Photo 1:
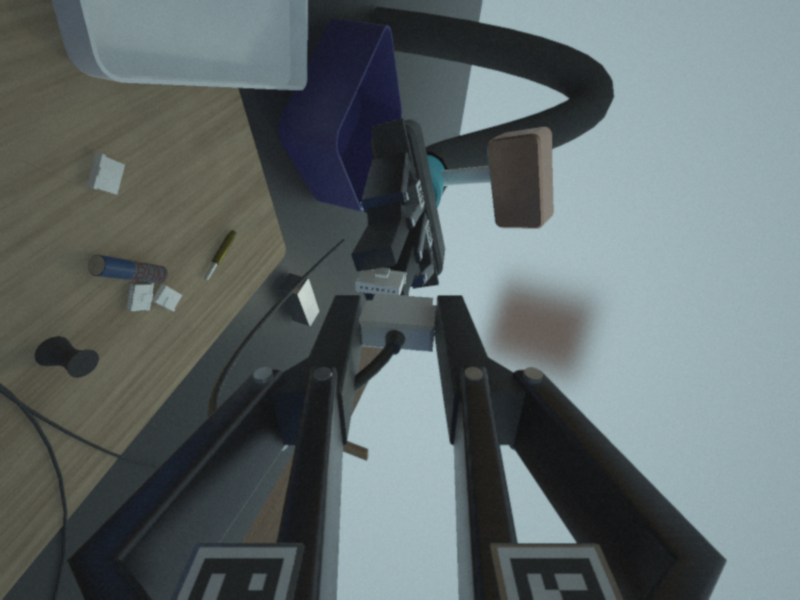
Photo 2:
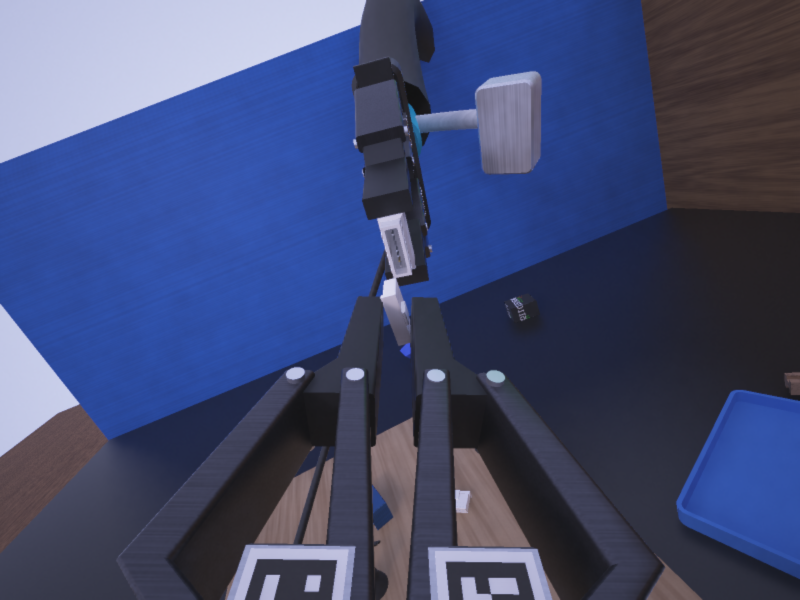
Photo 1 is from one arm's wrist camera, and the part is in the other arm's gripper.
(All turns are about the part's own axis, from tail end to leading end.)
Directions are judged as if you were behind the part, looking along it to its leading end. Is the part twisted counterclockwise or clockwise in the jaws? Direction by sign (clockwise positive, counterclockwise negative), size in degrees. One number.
-18
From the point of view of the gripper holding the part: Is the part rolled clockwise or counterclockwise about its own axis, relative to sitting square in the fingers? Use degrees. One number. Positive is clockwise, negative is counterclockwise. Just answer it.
-18
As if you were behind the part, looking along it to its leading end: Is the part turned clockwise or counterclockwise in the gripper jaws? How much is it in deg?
18° counterclockwise
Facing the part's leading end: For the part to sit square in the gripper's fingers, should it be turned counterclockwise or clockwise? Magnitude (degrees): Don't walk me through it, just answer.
18° counterclockwise
